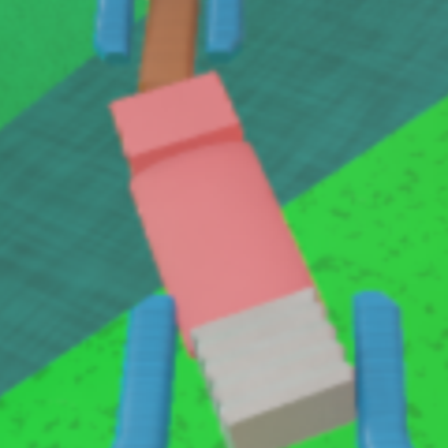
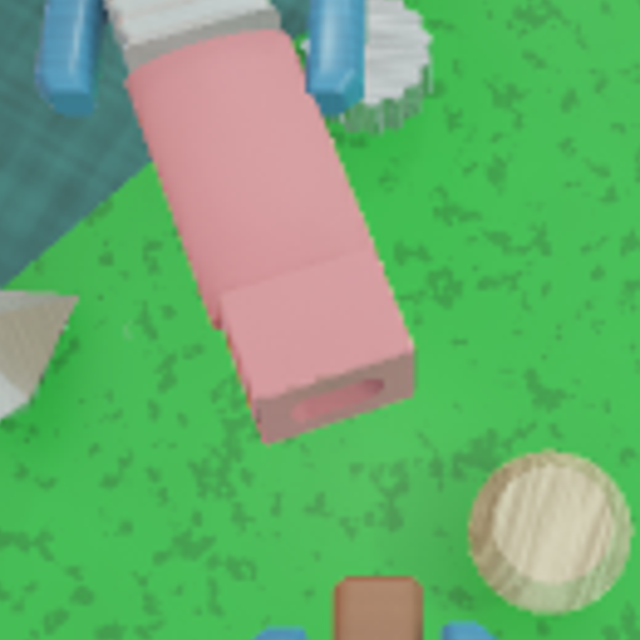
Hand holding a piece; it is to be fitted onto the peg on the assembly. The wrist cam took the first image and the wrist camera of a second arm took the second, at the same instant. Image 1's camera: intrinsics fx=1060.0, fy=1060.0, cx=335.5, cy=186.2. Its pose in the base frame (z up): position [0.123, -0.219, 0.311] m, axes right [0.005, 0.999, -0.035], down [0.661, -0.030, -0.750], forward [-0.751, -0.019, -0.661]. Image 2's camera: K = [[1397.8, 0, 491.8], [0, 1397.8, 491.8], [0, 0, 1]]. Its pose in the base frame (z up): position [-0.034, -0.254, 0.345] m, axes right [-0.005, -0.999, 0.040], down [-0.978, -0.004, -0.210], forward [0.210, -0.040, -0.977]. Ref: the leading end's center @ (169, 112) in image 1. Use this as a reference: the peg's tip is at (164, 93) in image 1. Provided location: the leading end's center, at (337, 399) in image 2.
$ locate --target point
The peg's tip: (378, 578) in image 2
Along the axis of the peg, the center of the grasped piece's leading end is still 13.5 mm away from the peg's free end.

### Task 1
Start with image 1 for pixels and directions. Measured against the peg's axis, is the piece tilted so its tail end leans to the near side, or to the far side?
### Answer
near side
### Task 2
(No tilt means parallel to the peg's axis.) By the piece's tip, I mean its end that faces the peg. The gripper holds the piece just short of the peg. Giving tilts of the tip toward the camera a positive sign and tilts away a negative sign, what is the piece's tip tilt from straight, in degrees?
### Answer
-10°
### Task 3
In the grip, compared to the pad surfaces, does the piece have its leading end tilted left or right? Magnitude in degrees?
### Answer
21° left
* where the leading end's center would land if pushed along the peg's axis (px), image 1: (176, 43)
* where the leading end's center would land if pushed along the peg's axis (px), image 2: (332, 532)
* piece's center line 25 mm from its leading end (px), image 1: (221, 239)
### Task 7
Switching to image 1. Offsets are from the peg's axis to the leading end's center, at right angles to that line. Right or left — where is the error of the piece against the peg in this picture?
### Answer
Right
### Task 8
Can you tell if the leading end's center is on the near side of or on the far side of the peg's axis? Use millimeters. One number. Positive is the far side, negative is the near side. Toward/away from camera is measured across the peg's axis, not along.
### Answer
-11.8
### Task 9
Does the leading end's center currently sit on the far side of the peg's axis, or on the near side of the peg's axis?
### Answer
near side
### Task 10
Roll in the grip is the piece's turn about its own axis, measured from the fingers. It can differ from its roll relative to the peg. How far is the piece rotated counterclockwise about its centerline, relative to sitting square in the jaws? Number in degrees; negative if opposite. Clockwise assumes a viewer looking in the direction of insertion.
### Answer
2
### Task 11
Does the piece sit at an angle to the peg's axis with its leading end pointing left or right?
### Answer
left
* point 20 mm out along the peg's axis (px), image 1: (153, 195)
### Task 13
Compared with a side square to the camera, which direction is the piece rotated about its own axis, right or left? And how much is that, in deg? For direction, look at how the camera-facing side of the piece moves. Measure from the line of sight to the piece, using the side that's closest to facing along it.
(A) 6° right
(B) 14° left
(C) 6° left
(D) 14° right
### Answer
A
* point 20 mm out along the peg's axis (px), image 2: (382, 397)
